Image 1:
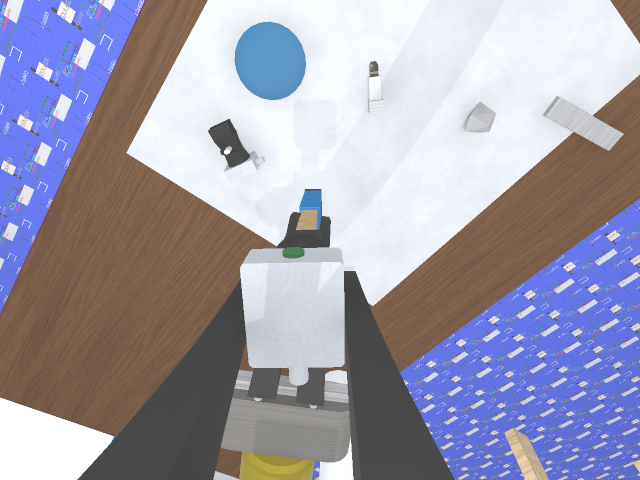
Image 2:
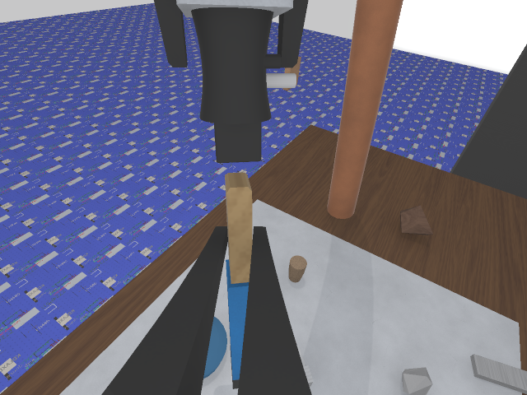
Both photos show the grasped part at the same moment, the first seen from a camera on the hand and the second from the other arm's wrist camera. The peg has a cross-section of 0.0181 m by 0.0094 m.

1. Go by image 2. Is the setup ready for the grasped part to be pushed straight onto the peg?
Yes. It's lined up and straight, so push it straight on.
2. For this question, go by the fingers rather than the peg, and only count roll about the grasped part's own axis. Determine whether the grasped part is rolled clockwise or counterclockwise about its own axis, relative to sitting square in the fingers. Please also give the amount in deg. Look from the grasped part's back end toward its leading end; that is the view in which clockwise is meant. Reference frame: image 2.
0°
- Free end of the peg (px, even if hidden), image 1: [306, 247]
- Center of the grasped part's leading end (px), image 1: [304, 254]
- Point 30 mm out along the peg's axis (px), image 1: [302, 269]
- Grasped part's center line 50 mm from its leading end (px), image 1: [296, 304]
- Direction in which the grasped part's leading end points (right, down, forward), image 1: [0.02, -0.29, 0.96]
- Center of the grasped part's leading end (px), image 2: [236, 152]
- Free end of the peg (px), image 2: [237, 179]
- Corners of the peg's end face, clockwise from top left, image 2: [228, 173], [244, 172], [248, 186], [230, 187]
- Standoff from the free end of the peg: 11 mm
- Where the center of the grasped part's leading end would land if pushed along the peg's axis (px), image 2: [237, 179]
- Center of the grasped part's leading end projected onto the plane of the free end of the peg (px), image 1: [306, 247]
